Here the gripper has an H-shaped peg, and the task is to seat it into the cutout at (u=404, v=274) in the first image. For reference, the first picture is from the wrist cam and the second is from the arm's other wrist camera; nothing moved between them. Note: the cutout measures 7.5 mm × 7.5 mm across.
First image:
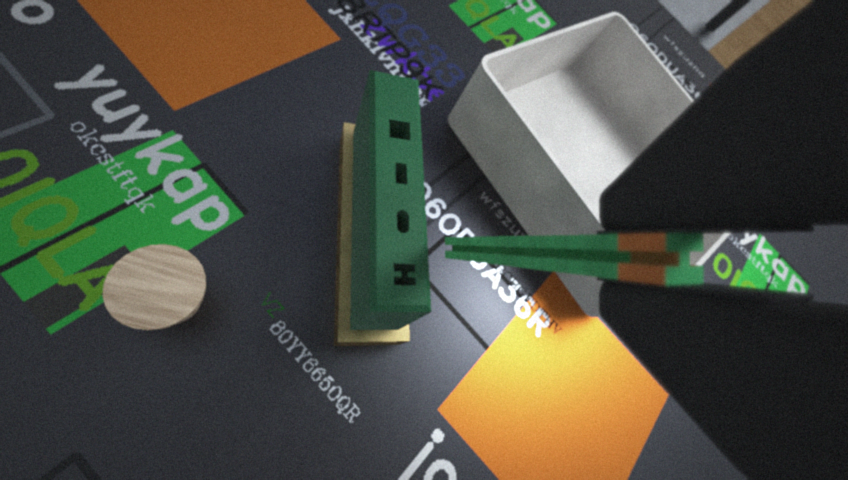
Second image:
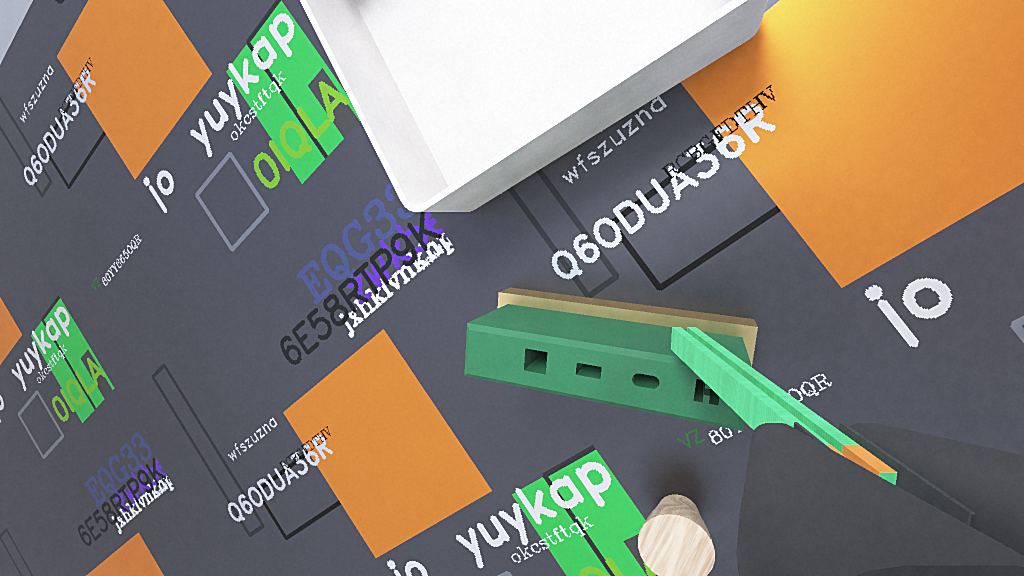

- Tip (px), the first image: [454, 247]
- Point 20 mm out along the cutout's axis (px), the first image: [423, 256]
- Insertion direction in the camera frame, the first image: [-0.32, 0.35, 0.88]
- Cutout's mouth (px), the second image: [707, 392]
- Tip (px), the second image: [683, 338]
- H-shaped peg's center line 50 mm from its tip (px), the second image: [758, 401]
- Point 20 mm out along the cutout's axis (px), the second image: [707, 415]
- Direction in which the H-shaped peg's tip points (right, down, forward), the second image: [0.00, -0.18, 0.98]
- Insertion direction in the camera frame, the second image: [0.35, -0.14, 0.93]
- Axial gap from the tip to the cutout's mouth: 3.7 mm
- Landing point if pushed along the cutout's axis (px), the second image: [683, 335]
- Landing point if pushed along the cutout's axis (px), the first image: [450, 251]
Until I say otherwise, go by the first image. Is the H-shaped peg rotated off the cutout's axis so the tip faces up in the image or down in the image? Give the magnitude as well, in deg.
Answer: Up, 20°
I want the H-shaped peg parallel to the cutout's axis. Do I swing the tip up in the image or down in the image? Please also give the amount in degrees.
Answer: Down, 20°
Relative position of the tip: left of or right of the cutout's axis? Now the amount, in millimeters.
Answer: Right, 16.9 mm
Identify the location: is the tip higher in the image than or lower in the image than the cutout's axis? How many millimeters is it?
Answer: Higher, 10.3 mm
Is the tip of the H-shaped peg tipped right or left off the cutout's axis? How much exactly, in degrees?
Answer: Left, 1°
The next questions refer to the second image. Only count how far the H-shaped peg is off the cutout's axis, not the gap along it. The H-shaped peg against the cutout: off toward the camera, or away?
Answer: toward the camera
